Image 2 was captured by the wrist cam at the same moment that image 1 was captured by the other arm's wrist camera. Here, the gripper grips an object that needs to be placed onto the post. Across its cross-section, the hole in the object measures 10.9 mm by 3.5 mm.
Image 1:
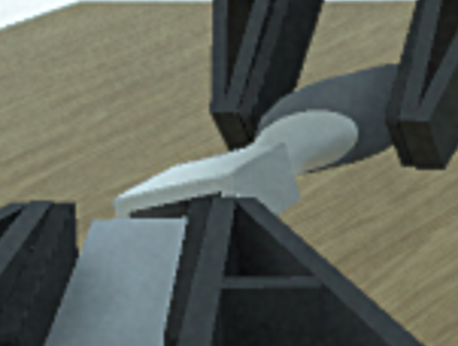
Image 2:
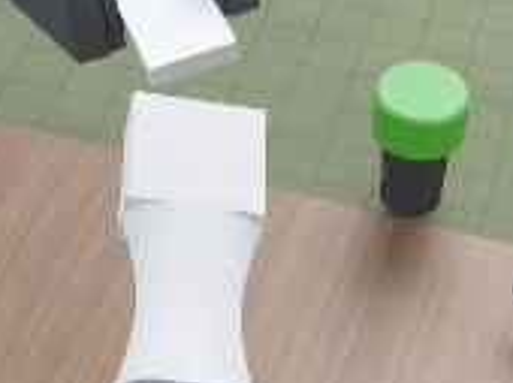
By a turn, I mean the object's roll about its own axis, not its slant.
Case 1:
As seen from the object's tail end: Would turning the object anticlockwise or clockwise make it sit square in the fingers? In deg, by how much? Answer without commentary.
Anticlockwise, 15 deg

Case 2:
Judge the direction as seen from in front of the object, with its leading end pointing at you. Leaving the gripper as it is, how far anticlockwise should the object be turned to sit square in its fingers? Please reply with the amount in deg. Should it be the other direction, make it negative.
-15

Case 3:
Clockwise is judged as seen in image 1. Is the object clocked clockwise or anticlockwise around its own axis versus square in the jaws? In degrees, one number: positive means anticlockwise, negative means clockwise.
15

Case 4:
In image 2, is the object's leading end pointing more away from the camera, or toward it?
Away
